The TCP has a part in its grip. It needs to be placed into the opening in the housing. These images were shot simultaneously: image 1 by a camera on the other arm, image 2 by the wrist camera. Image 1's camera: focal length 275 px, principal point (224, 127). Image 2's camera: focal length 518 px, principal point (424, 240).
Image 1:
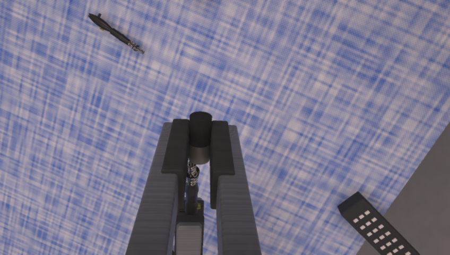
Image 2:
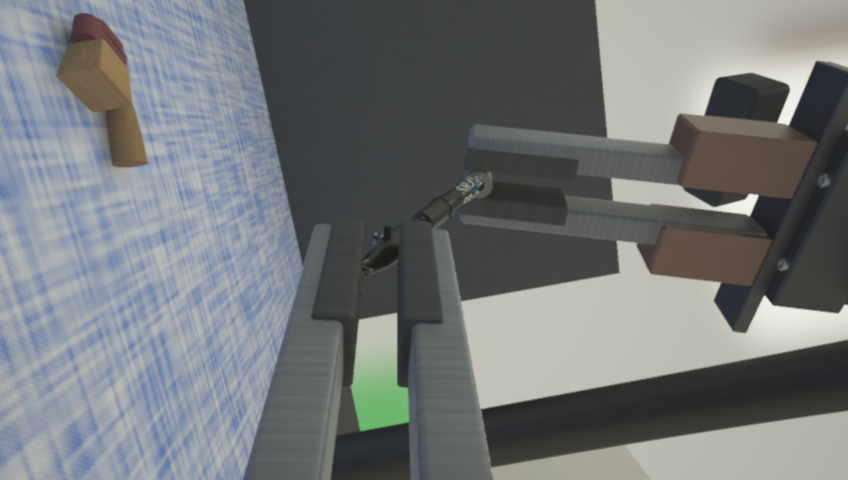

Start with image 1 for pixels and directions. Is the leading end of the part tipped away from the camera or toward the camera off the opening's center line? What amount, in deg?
25° toward
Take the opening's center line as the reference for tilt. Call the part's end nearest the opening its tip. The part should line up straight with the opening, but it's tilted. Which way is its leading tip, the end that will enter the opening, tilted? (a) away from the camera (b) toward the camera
b
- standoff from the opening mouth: 3 mm
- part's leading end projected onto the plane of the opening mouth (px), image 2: (477, 176)
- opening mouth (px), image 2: (478, 185)
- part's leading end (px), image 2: (477, 180)
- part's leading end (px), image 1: (192, 163)
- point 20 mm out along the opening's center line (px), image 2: (479, 208)
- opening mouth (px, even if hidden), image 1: (199, 158)
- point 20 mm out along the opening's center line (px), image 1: (197, 190)
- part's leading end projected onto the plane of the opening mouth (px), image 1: (192, 157)
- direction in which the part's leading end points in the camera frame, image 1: [0.10, -0.62, -0.78]
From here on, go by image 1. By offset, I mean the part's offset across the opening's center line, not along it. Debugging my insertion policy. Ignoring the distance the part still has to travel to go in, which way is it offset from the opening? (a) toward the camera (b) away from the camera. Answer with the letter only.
b
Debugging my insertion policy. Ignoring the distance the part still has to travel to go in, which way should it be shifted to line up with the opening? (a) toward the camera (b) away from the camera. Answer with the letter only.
a
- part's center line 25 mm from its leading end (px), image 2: (447, 204)
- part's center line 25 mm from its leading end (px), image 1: (191, 185)
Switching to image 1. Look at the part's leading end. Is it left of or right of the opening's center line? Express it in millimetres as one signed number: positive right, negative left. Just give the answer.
-3
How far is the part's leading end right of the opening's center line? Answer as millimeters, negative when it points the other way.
-3
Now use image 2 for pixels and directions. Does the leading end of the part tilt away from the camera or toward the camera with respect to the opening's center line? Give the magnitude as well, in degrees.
5° away
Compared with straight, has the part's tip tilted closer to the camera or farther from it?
Farther from the camera.
